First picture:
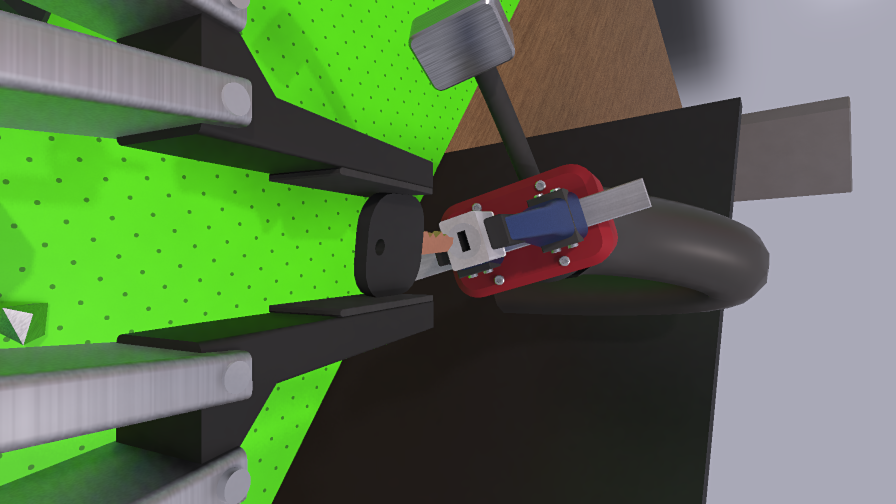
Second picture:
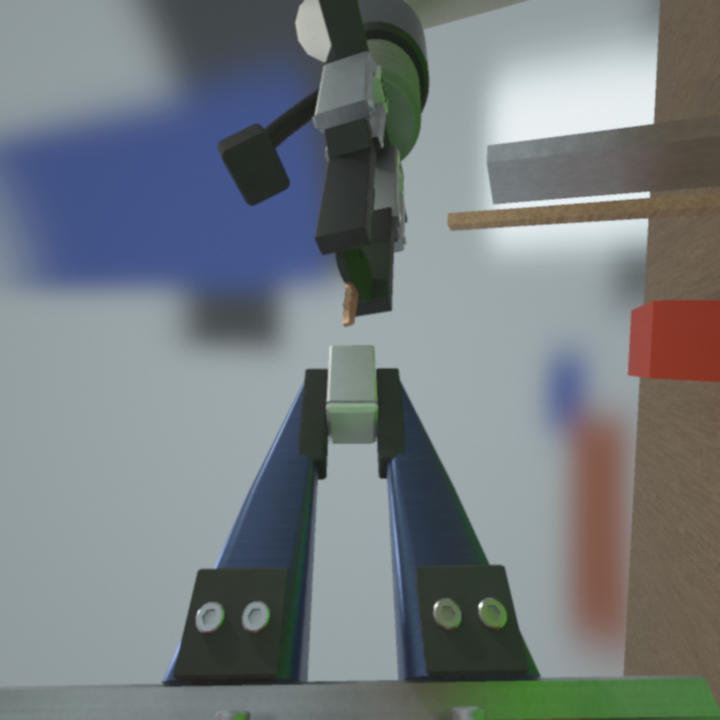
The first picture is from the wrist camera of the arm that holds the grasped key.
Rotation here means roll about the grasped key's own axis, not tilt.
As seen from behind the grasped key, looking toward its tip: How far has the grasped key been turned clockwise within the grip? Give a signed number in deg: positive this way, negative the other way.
+8
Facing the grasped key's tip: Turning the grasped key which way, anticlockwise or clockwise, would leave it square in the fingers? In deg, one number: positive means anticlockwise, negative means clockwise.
-8
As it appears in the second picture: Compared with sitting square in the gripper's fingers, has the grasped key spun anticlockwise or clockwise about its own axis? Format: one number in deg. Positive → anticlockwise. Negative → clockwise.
+8
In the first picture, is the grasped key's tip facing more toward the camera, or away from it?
away
